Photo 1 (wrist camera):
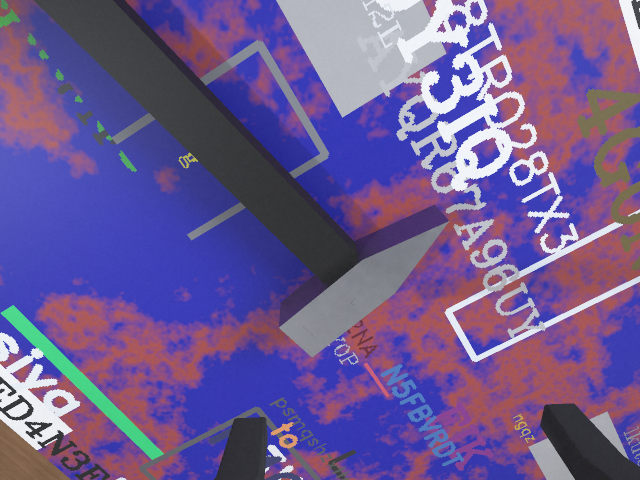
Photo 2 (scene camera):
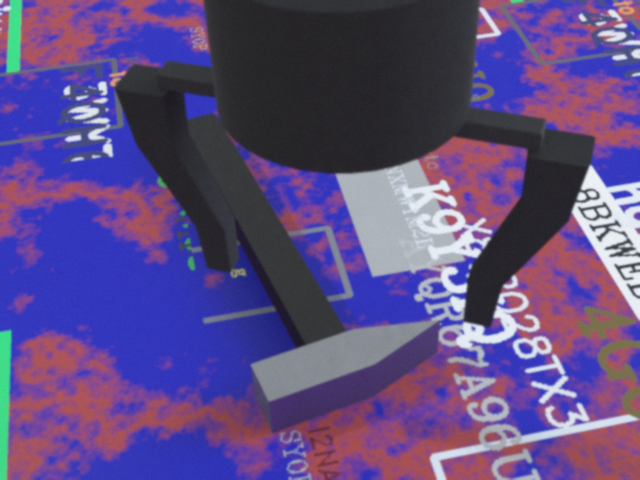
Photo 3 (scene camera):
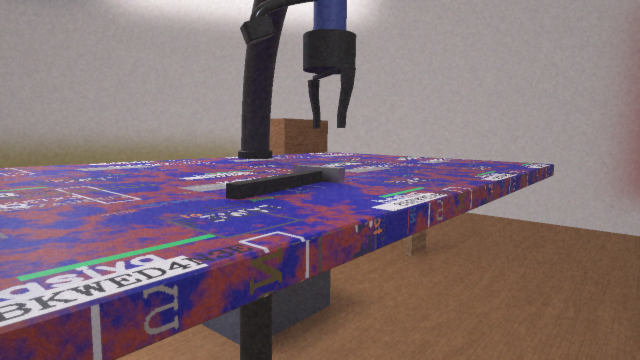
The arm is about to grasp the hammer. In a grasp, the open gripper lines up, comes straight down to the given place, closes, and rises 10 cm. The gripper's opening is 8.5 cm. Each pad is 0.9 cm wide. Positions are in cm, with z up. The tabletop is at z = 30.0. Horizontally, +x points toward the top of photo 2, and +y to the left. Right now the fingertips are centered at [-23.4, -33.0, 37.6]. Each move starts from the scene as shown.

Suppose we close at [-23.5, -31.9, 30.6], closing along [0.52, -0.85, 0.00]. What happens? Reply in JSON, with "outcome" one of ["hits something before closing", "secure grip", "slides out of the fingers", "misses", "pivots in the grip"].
{"outcome": "hits something before closing"}

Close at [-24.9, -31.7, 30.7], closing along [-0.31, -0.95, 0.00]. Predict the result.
A finger catches its edge, and pushes it aside.

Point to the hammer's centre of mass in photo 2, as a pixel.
[323, 351]

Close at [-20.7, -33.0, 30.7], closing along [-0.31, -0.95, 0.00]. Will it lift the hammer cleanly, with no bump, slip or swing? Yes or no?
Yes

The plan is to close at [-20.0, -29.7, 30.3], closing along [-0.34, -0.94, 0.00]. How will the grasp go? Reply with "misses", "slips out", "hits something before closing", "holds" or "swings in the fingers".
hits something before closing

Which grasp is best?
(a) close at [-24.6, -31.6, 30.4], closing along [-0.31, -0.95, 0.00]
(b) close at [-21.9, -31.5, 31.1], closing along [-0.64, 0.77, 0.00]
(b)

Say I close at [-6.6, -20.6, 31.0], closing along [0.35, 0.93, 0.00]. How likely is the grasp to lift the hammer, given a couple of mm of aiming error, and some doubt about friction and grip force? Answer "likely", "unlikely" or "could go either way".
unlikely

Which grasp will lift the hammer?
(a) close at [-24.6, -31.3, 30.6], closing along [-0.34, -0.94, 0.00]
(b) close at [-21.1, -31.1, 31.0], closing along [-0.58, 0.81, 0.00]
(b)

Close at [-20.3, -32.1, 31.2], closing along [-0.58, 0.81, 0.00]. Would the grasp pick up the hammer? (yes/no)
yes

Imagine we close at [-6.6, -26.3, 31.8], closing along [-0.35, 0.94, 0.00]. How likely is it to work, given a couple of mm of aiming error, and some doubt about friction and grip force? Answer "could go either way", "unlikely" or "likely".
unlikely

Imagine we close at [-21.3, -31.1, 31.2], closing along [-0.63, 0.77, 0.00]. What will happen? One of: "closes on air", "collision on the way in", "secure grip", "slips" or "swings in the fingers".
secure grip

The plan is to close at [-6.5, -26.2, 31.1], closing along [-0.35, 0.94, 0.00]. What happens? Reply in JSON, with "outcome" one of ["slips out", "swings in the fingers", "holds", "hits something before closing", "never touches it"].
{"outcome": "swings in the fingers"}

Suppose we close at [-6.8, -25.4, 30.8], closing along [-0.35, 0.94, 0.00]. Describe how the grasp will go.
It swings in the fingers, since they grip too far from its center of mass.
